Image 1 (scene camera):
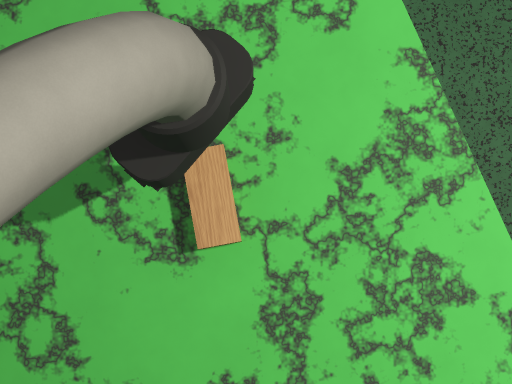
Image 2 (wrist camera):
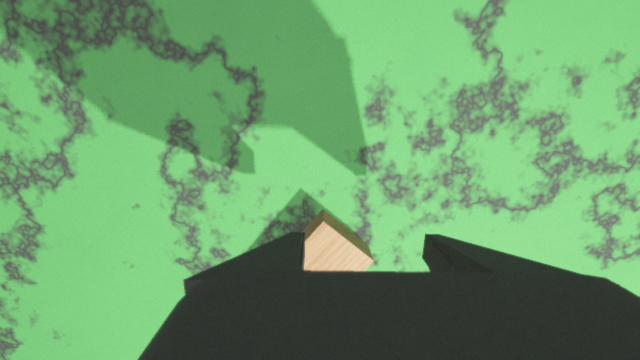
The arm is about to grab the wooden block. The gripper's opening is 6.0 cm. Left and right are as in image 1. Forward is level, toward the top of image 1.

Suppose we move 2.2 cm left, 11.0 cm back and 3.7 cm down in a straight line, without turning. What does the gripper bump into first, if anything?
The wooden block
